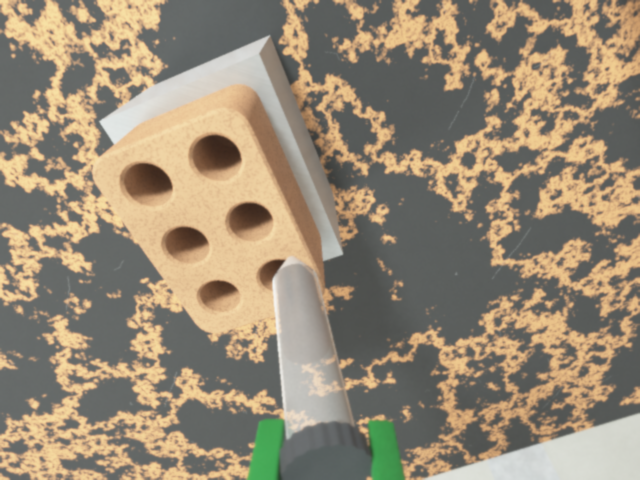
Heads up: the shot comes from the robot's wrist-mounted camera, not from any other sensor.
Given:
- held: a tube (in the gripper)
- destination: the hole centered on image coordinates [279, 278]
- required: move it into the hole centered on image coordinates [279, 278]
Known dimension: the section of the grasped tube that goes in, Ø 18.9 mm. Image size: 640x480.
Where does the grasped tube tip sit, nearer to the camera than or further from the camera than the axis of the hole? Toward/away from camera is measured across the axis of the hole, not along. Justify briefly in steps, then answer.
Tip at (291, 260), hole at (279, 278)
Gap along the axis ≈ 3.2 mm
Pushed straight in, it lands at (292, 256)
Its miss has a component of 22.0 px nearer to the camera
Scale that way ≈ 1.78 px/mm
Offset = 22.0 / 1.78 = 12.4 mm
Final answer: Nearer
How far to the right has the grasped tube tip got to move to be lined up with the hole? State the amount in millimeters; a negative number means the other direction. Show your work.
Tip at (291, 260), hole at (279, 278)
Gap along the axis ≈ 3.2 mm
Pushed straight in, it lands at (292, 256)
Its miss has a component of 11.0 px to the right
Scale that way ≈ 2.16 px/mm
Offset = 11.0 / 2.16 = 5.1 mm
Final answer: -5.1
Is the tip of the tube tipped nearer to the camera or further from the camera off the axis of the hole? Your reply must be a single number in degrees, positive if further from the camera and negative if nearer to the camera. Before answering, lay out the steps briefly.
If it were straight, the tube would be seen about 34° from end-on
It's seen about 33° from end-on
Its back end leans 34 - 33 = 1° nearer to the camera, so its tip points further from the camera
Final answer: +1
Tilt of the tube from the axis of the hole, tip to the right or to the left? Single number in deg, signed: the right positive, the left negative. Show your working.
Tip at (291, 260)
50 mm back along its center line: (304, 338)
If it were straight, that would be at (289, 340)
The difference has a component of 15.2 px to the right
At about 2.87 px/mm, that's 15.2 / 2.87 = 5.3 mm
Its back end leans asin(5.3 / 50) = 6° that way, so its tip points to the left
Final answer: -6
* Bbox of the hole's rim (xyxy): [259, 260, 300, 294]
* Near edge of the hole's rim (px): (280, 260)
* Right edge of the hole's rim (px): (300, 278)
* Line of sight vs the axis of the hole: 36°
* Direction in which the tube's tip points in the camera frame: [-0.15, -0.50, 0.85]
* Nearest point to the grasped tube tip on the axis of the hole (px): (279, 282)
